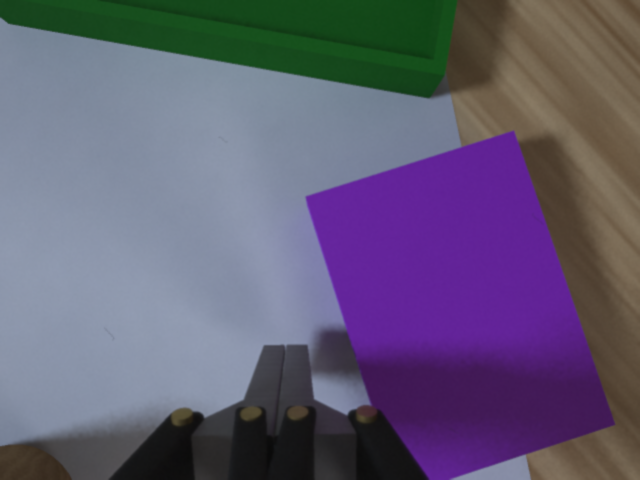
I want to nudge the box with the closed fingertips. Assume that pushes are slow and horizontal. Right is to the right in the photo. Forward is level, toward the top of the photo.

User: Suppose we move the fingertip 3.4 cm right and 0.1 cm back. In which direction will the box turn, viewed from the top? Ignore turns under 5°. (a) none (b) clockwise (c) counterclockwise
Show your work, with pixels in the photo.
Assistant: The push goes from (286, 367) to (401, 369).
In the photo, it goes mostly right.
The center of mass is at (449, 306).
The push's line passes below the center of mass.
Pushing right, below the center of mass, turns it counterclockwise.
Answer: c

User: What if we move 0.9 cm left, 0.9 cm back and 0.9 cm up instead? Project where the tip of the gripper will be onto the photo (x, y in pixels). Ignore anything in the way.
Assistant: (252, 404)

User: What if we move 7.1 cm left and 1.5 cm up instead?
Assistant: (17, 378)
